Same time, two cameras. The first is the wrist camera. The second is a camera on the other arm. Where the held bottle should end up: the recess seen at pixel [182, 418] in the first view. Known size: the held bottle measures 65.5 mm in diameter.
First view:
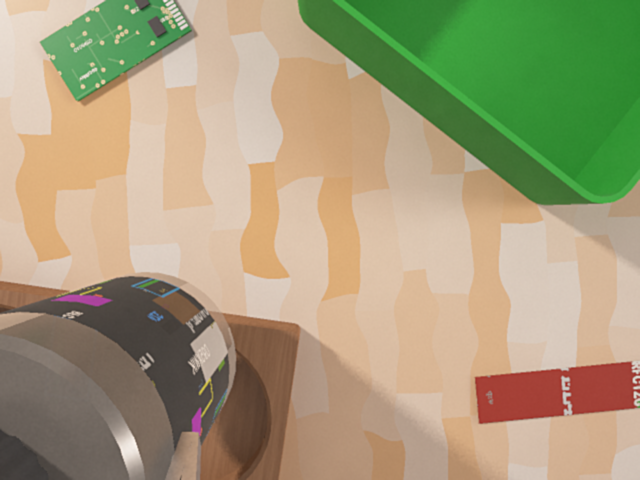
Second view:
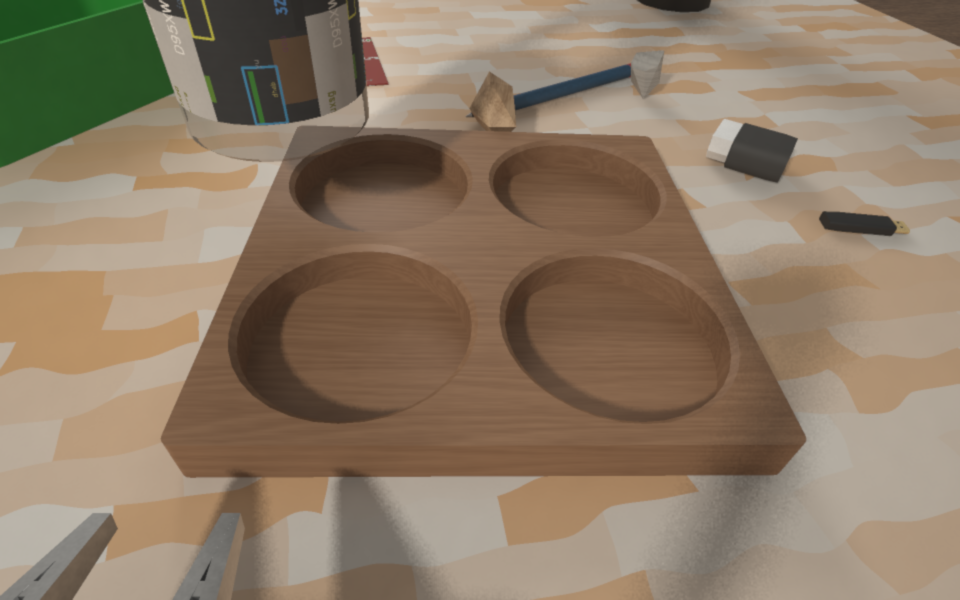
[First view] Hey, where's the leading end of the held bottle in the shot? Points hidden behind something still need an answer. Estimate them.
(149, 357)
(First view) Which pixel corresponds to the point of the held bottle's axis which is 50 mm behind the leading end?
(85, 410)
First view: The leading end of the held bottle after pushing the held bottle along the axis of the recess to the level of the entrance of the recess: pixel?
(173, 338)
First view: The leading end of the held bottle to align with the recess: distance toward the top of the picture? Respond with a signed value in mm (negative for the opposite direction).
-36
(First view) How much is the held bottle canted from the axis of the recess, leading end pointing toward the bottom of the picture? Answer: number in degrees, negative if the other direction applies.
0
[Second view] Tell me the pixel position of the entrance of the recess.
(382, 177)
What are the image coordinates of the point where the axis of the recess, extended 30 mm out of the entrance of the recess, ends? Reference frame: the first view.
(159, 451)
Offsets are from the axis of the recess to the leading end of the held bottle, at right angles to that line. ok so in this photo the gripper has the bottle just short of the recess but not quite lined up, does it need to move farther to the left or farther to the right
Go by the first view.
farther to the right
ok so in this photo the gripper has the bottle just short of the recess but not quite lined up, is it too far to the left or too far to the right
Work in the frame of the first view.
too far to the left
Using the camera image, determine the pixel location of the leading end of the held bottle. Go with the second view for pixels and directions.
(282, 120)
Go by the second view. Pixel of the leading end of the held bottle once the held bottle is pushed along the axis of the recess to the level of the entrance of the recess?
(296, 186)
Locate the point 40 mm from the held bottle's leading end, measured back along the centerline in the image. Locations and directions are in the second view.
(257, 5)
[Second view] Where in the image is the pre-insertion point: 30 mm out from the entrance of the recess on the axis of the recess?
(376, 111)
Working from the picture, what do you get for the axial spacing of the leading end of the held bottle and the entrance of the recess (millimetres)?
29 mm
